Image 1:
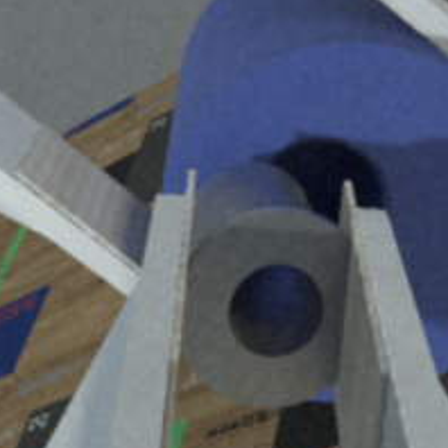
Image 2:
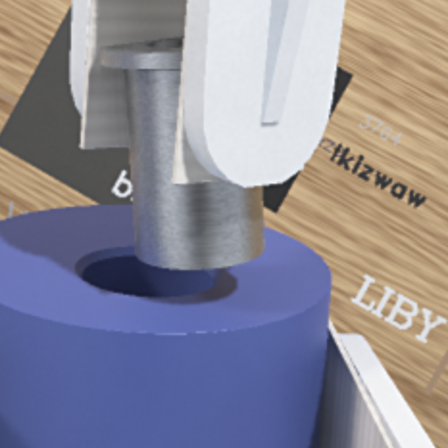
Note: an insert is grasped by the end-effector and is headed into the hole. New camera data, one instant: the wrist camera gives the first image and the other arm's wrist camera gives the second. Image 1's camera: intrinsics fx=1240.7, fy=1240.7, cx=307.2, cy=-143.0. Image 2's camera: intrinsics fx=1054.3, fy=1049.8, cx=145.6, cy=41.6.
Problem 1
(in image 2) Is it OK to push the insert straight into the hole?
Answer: Not yet. Swing the insert's back end 7 degrees right and 2 degrees closer to the camera, pivoting on its tip. Shift the insert 7 mm left and 7 mm farther from the camera. Then push it straight in.
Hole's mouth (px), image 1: (319, 206)
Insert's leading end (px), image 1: (248, 223)
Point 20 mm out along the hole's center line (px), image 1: (329, 270)
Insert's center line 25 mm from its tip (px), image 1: (272, 299)
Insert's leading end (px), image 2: (200, 249)
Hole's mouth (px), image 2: (148, 270)
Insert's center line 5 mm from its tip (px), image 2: (198, 213)
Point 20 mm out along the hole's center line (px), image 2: (155, 133)
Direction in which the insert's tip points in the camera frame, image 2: [0.06, 0.99, 0.09]
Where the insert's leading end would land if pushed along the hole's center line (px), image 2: (197, 292)
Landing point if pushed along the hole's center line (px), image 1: (248, 205)

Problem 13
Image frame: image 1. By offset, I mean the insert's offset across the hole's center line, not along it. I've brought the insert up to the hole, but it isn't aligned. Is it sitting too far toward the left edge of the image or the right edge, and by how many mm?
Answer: The left edge, 10 mm

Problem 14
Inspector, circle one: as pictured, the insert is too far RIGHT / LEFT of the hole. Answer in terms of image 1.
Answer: Left

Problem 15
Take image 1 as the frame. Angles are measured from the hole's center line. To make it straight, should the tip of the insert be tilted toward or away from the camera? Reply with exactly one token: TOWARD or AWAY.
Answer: TOWARD
